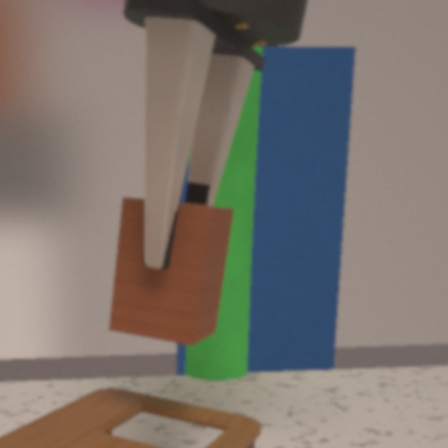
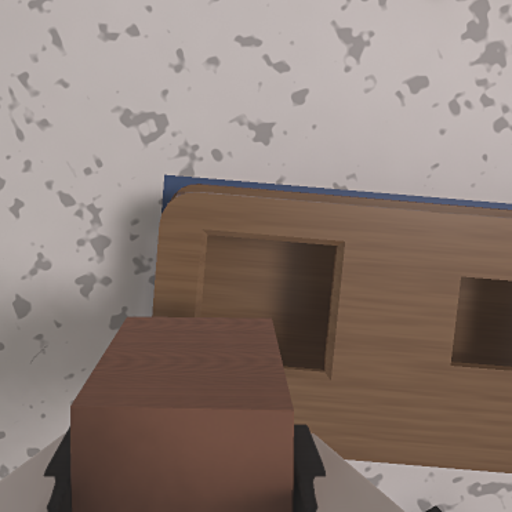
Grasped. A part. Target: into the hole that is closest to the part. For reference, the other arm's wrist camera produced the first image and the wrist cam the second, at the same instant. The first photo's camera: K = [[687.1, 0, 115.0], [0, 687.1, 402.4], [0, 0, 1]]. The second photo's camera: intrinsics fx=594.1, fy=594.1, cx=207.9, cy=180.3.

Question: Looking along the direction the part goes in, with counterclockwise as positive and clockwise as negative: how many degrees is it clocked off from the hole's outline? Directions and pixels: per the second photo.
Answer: 5°
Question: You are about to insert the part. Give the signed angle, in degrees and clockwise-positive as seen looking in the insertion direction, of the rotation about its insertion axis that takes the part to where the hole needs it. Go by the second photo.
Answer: +5°
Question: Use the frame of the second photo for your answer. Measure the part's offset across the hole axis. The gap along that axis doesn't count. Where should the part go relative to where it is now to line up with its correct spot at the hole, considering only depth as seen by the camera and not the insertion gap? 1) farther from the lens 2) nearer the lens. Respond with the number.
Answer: 2
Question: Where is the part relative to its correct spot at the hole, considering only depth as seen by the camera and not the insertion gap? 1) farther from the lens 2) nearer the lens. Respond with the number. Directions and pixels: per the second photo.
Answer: 1
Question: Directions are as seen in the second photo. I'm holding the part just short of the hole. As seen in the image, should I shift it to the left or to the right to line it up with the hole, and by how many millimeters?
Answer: To the right, 22.7 mm
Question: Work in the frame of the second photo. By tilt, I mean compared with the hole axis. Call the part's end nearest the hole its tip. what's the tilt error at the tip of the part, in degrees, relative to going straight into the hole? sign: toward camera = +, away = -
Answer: -2°
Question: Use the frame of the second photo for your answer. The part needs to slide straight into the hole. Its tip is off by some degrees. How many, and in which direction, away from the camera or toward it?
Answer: 2 degrees, away from the camera.
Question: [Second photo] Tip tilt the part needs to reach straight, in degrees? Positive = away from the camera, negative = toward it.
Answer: -2°
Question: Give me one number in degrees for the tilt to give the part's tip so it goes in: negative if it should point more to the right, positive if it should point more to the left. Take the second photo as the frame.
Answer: +2°
